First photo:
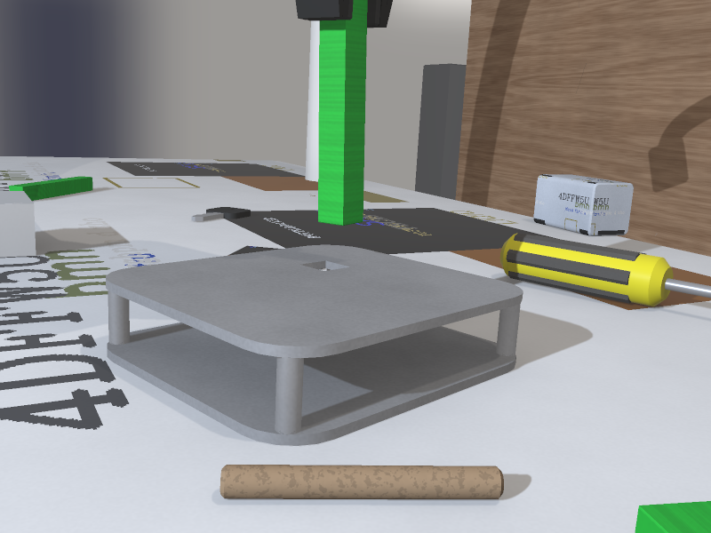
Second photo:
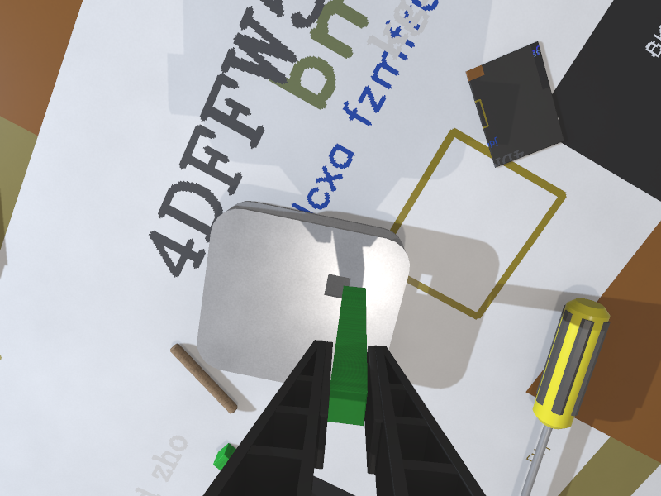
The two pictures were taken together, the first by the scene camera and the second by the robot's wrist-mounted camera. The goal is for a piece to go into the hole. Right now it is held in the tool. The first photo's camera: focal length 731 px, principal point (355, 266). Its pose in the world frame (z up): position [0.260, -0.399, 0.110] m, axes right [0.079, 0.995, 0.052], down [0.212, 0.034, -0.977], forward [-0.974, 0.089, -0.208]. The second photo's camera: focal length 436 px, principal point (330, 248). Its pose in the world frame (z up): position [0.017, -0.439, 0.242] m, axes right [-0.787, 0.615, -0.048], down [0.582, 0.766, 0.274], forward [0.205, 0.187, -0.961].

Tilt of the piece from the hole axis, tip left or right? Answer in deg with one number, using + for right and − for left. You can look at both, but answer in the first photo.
2

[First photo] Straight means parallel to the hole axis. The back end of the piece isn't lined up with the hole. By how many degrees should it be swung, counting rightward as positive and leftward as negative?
+2°

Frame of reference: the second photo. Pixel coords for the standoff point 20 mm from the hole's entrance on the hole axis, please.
(335, 305)

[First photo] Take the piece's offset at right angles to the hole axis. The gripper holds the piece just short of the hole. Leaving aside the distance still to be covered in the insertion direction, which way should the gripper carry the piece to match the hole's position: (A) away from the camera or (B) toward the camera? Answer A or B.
B

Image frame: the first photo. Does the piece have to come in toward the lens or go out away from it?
in

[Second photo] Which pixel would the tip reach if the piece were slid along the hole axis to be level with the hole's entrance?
(353, 286)

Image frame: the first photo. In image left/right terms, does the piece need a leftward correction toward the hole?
Yes

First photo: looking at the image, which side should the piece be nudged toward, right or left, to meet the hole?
left

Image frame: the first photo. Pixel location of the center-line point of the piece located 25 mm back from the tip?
(341, 132)

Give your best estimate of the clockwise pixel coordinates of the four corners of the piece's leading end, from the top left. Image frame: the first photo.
(318, 222), (338, 218), (363, 222), (343, 225)

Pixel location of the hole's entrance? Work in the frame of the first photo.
(325, 265)

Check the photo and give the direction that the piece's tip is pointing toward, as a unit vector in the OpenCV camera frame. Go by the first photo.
[-0.02, 0.98, 0.22]

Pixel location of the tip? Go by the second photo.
(353, 297)

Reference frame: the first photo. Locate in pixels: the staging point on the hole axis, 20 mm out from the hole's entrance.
(328, 193)

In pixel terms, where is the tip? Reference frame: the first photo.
(340, 222)

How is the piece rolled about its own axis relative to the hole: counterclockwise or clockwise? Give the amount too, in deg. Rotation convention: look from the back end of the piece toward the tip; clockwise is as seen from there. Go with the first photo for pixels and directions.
7° counterclockwise

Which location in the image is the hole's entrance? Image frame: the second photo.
(337, 286)

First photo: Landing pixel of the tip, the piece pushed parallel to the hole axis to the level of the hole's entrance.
(338, 262)

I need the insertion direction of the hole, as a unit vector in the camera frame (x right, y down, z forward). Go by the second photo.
[0.05, -0.27, 0.96]

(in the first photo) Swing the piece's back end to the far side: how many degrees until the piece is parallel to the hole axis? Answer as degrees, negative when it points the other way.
0

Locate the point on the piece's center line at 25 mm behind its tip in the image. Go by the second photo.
(352, 323)

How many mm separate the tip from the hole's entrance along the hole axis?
11.5 mm

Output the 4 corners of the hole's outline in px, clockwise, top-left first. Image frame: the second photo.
(328, 273), (351, 278), (346, 299), (324, 295)
